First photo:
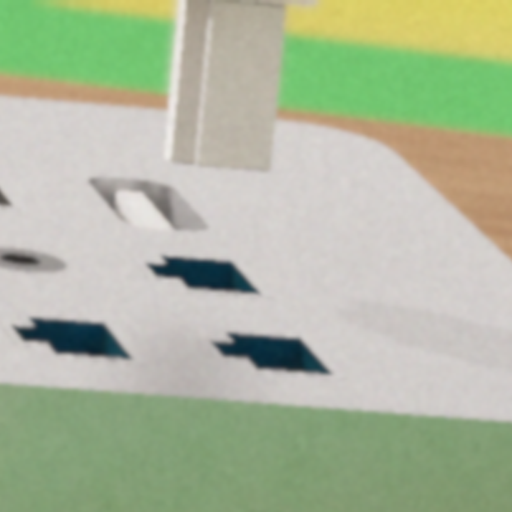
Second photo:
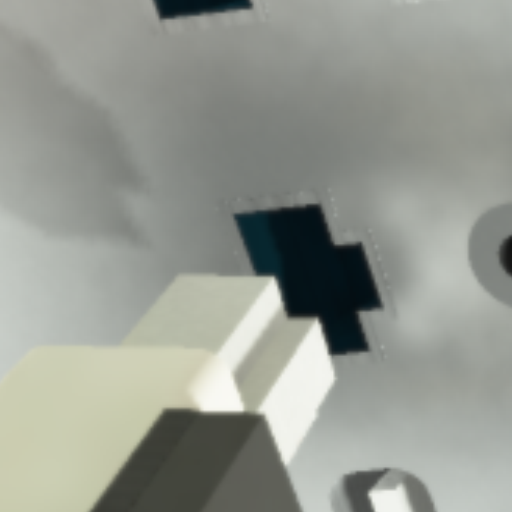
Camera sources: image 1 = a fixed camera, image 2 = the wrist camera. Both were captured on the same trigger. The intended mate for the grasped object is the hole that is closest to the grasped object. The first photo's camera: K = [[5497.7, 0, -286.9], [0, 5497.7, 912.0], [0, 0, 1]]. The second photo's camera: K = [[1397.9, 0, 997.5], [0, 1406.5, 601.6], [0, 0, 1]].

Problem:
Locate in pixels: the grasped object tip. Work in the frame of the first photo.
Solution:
(227, 167)
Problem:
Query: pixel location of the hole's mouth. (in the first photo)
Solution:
(210, 275)
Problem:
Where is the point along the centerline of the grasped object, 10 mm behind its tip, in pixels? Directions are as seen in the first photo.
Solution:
(237, 56)
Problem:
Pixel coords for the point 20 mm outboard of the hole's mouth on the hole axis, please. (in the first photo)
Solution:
(243, 60)
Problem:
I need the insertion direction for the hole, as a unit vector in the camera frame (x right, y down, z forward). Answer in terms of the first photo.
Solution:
[-0.12, 0.93, 0.35]
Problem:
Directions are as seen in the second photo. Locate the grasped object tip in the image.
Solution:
(251, 345)
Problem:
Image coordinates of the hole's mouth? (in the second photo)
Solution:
(303, 284)
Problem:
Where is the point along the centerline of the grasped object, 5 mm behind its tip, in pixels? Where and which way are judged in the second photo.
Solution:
(226, 381)
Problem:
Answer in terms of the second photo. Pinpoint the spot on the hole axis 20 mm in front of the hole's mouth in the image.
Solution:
(181, 369)
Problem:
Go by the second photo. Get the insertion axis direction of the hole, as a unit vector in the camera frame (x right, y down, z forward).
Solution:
[-0.02, -0.48, 0.88]
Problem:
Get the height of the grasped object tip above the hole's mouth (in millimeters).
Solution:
9.7 mm
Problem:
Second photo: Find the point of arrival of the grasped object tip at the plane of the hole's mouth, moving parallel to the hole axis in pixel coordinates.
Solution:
(305, 306)
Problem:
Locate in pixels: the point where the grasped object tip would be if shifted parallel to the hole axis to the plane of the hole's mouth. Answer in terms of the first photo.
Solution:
(211, 270)
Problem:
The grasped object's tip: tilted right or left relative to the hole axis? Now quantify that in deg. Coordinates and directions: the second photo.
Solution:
Left, 2°
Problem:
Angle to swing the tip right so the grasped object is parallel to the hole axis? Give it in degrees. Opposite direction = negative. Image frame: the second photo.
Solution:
+2
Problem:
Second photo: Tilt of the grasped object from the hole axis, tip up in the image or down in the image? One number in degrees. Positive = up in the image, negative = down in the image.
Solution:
+11
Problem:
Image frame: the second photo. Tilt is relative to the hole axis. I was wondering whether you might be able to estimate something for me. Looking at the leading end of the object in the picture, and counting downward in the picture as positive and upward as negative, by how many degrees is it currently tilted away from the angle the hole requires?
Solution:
-11°
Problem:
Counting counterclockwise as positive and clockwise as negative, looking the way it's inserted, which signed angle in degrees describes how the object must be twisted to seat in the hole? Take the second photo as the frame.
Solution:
9°
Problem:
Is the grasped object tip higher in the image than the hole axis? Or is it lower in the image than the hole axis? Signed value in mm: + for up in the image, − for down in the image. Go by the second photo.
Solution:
-1.8
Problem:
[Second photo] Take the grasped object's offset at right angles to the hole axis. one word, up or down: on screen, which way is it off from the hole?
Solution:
down
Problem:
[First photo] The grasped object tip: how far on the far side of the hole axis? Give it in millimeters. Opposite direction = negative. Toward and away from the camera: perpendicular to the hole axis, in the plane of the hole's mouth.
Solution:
+1.9
